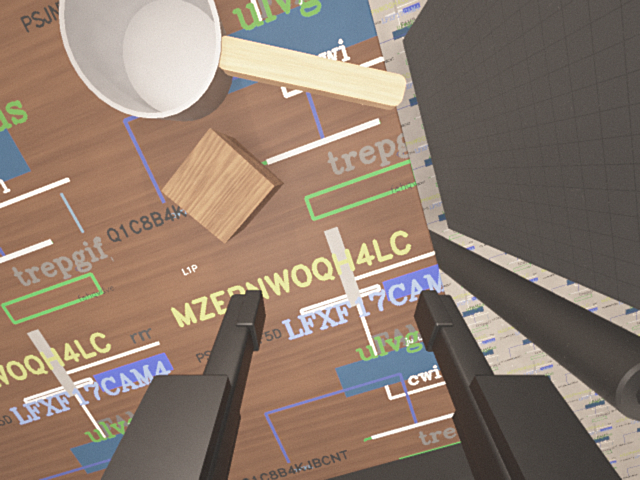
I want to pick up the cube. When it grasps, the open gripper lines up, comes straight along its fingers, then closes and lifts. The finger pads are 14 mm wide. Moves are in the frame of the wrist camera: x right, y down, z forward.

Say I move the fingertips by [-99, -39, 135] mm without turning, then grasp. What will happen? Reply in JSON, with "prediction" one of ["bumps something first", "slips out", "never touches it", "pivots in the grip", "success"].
{"prediction": "slips out"}

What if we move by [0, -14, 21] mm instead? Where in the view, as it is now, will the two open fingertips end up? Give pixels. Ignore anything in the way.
[272, 266] and [402, 266]

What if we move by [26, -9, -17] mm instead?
[323, 290] and [500, 291]
